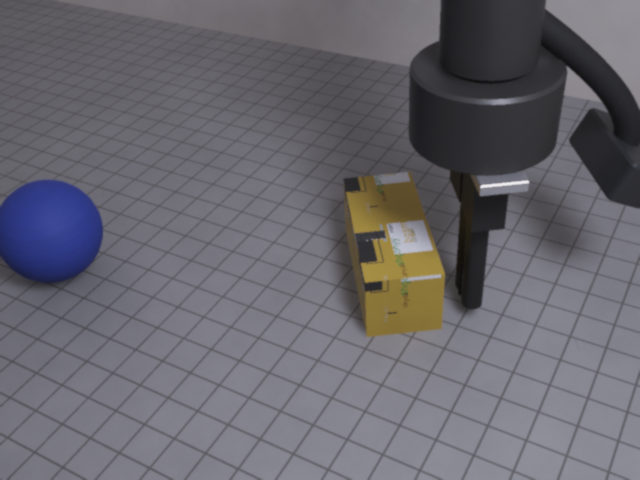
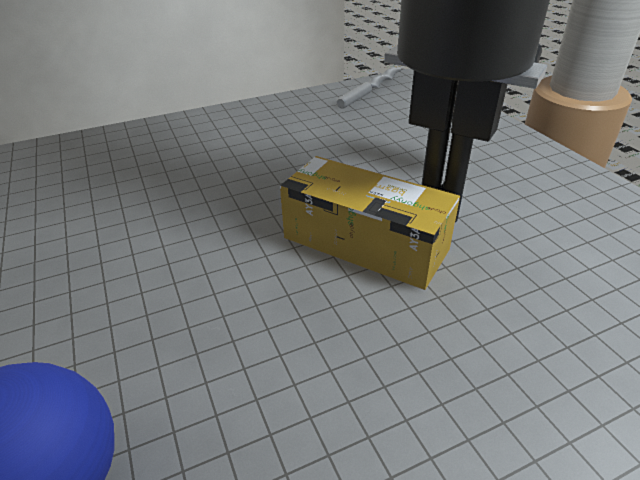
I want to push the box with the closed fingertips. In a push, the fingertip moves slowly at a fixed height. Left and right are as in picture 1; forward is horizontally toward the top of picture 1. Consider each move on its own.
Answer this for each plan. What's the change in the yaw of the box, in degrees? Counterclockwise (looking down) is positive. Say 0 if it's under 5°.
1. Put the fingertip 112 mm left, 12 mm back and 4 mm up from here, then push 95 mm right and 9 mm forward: 45
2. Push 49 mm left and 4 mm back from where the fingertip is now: -31
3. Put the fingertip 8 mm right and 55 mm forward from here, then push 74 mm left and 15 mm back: 29
